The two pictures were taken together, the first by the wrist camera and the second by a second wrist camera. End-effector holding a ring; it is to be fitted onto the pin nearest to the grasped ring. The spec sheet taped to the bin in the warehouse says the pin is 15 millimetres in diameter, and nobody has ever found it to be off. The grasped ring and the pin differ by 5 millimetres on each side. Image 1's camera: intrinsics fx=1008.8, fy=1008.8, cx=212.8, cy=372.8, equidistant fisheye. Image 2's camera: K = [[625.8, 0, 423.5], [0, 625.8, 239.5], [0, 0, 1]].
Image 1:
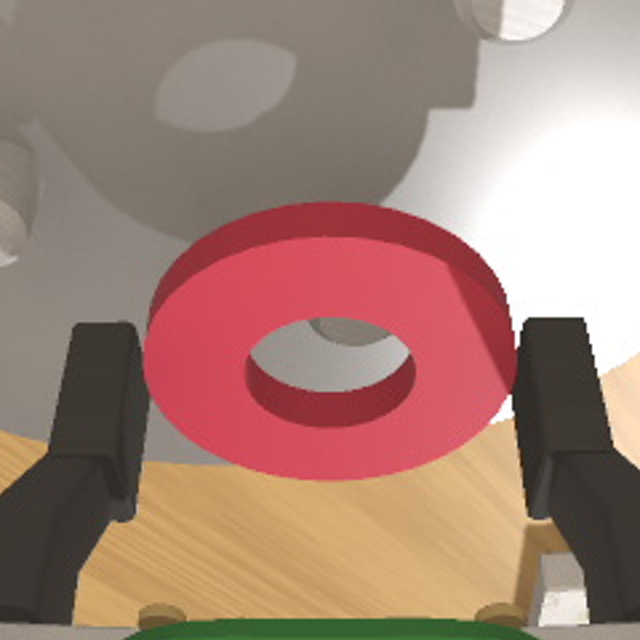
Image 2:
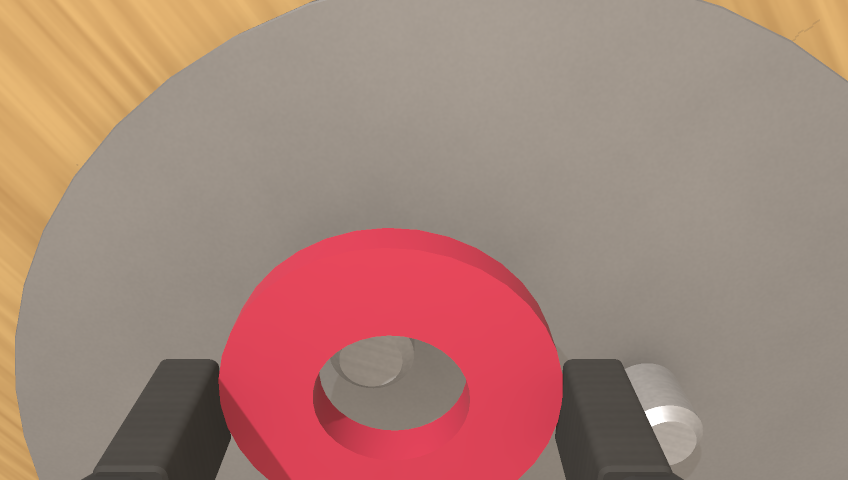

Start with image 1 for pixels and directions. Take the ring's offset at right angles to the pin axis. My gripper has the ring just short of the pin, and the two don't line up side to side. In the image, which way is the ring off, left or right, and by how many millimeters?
Left, 4.0 mm
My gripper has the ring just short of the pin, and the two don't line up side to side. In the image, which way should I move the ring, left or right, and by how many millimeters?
Right, 4.0 mm
